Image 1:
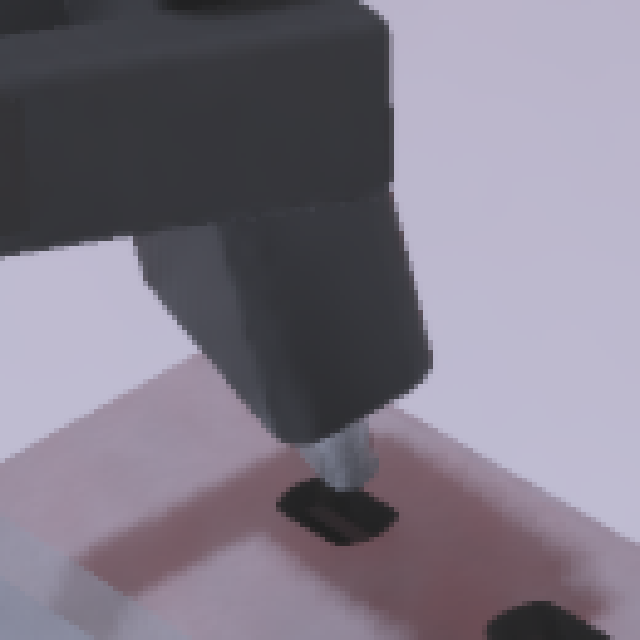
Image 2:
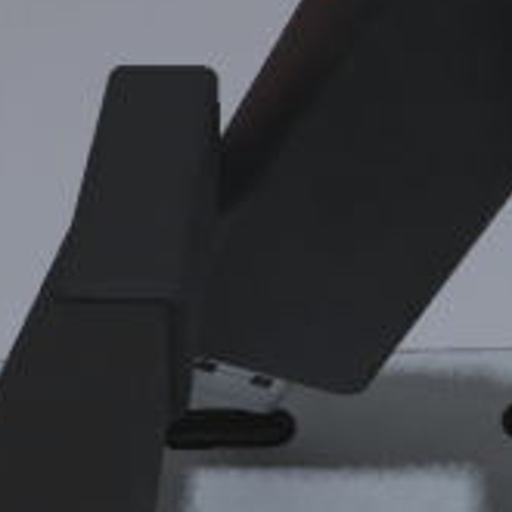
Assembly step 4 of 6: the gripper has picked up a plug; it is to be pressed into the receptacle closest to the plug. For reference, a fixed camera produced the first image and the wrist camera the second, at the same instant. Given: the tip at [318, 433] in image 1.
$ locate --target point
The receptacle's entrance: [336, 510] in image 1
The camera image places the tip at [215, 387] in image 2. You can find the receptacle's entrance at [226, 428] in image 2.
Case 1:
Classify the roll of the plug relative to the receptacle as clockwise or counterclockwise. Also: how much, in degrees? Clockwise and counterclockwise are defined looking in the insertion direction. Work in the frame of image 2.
Clockwise, 2 degrees

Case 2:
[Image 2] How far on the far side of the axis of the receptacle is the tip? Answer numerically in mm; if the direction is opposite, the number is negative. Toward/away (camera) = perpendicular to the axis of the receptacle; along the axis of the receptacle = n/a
+0.7

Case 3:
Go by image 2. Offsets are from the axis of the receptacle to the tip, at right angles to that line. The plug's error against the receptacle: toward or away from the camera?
Away

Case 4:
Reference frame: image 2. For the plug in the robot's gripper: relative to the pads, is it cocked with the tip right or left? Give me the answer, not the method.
Left

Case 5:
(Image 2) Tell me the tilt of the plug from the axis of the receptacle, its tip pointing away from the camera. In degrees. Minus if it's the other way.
+4

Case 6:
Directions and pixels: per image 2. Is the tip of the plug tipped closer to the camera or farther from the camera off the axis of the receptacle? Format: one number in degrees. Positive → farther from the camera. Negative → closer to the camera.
+4

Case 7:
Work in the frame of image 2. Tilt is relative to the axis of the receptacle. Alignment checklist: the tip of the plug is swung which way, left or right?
left

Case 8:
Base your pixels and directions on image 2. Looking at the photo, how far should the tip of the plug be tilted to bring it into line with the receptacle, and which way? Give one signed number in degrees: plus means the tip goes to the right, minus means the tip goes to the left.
24°
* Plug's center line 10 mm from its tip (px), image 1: [276, 277]
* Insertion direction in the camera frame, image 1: [0.39, 0.79, 0.47]
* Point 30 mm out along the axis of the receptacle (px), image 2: [198, 91]
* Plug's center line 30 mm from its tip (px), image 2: [417, 83]
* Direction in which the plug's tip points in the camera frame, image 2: [-0.41, 0.60, 0.69]
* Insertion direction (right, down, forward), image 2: [0.00, 0.68, 0.73]
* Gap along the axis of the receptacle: 3.4 mm
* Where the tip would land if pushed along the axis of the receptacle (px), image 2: [218, 419]
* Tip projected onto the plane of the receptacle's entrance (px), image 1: [345, 499]

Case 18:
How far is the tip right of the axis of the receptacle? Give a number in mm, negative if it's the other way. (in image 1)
+0.5
